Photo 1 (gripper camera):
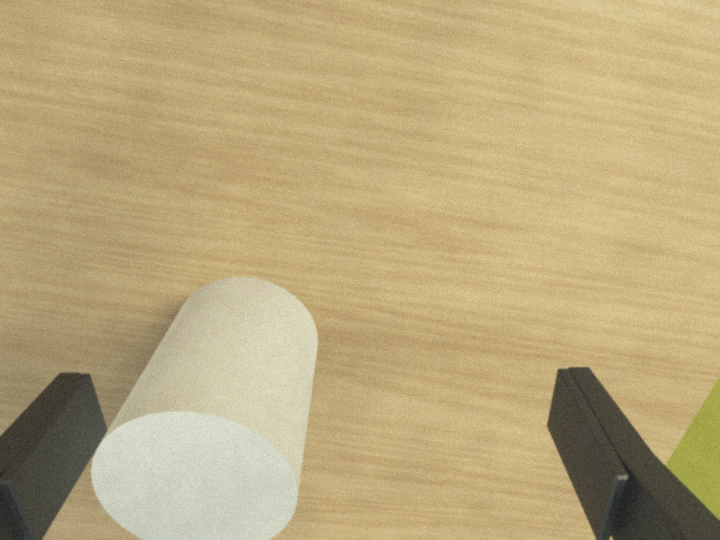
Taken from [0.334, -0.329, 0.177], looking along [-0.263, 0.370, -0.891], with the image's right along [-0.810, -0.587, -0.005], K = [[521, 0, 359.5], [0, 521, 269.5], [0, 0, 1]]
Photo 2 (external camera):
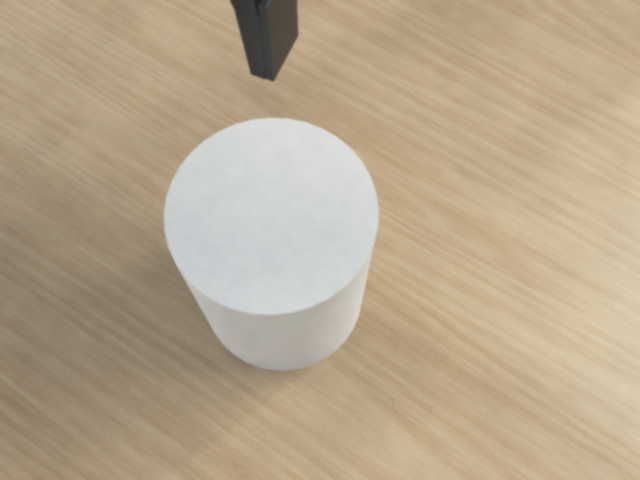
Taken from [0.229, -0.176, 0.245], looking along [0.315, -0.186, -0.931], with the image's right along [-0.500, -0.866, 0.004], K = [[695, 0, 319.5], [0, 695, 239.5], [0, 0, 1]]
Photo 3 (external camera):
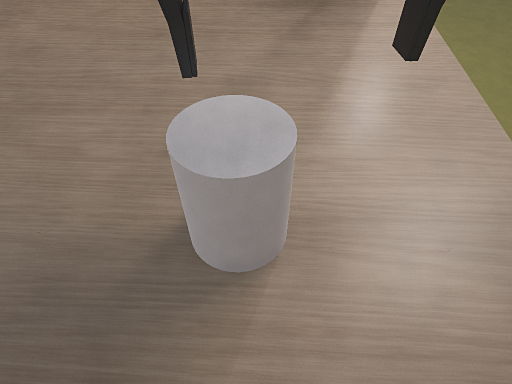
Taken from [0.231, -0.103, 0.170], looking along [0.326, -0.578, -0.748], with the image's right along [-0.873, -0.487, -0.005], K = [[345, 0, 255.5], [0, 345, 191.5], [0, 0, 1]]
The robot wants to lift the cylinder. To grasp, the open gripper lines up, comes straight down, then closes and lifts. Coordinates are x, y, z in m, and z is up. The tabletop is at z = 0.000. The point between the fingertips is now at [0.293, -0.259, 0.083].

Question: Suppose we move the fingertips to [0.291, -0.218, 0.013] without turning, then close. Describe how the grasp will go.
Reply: It's held firmly, and lifts cleanly.

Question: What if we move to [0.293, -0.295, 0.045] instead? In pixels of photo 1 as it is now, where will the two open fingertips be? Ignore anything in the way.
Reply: [218, 221] and [604, 215]

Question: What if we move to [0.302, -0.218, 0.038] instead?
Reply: [86, 374] and [398, 370]

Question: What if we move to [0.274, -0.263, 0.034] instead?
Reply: [231, 315] and [555, 311]

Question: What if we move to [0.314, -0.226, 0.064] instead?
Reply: [14, 392] and [388, 388]
